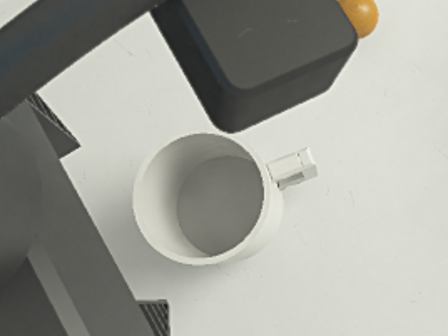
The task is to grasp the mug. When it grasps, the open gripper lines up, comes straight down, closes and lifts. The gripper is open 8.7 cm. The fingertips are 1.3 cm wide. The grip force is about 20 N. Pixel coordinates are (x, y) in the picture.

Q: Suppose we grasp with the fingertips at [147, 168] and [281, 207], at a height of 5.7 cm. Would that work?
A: Yes
